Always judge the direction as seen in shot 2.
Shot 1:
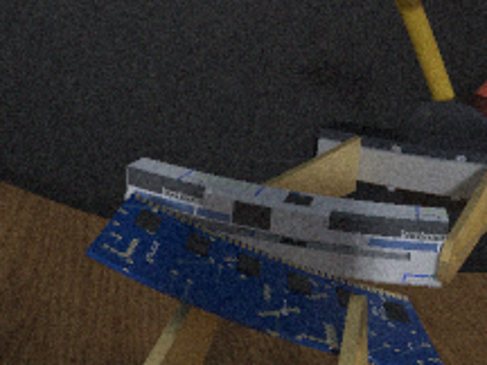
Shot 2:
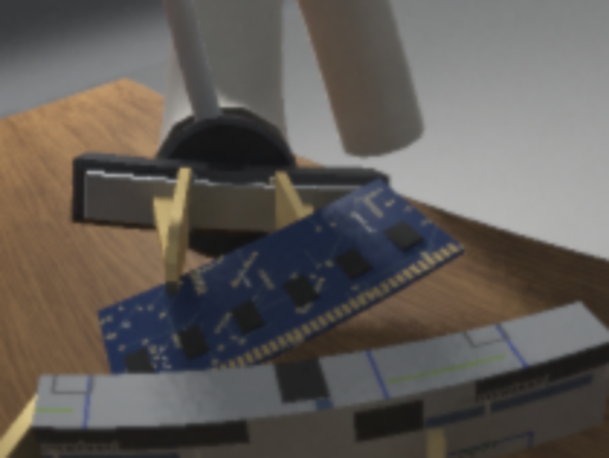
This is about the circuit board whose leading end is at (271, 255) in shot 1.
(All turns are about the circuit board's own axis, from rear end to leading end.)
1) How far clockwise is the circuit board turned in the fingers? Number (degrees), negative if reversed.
-25
